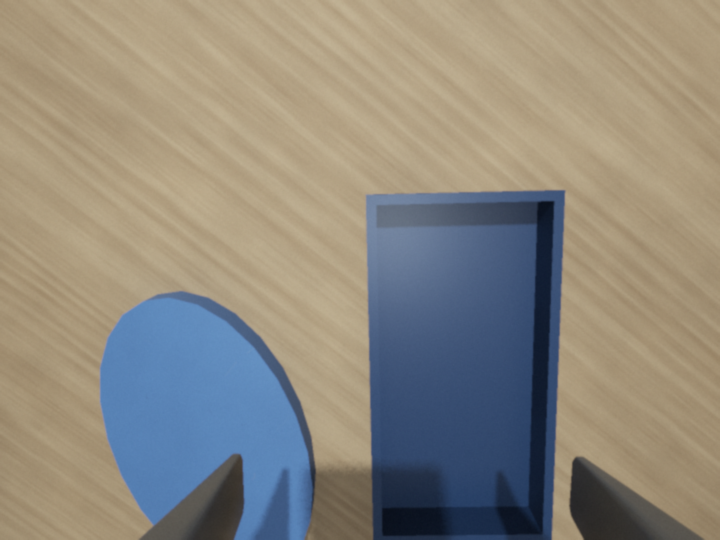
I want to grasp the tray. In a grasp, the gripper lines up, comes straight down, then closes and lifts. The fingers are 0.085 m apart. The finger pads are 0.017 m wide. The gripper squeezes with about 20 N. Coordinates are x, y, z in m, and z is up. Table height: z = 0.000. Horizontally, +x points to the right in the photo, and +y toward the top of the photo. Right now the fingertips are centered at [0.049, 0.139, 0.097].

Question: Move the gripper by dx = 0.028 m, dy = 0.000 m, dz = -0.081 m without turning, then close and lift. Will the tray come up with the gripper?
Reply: Yes
